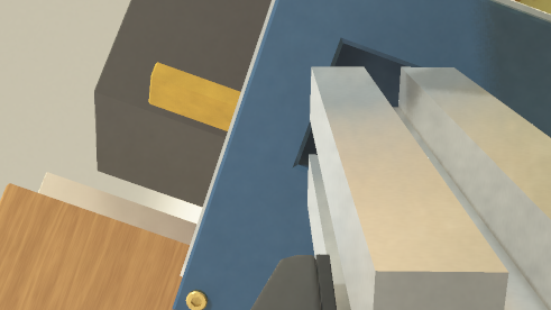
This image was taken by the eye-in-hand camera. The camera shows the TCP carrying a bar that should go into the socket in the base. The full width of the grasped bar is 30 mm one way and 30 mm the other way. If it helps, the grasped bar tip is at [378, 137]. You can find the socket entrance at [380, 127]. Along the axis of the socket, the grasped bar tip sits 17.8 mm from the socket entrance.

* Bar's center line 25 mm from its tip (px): [393, 165]
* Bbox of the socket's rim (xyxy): [297, 43, 466, 206]
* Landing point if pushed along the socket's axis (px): [373, 120]
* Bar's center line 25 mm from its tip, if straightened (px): [386, 166]
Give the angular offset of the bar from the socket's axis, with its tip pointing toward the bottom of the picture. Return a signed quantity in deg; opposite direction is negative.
0.7
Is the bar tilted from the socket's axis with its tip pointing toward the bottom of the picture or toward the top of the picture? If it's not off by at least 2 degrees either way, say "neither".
neither
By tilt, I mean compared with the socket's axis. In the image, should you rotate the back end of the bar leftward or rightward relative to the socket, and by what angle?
Leftward, 2.9°
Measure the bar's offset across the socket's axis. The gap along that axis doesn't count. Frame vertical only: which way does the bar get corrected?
Toward the bottom
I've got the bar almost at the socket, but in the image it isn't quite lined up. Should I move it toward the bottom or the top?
bottom
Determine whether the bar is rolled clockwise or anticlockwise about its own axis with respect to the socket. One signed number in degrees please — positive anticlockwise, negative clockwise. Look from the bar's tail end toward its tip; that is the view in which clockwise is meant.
18.7
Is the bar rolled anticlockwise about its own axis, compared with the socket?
Yes
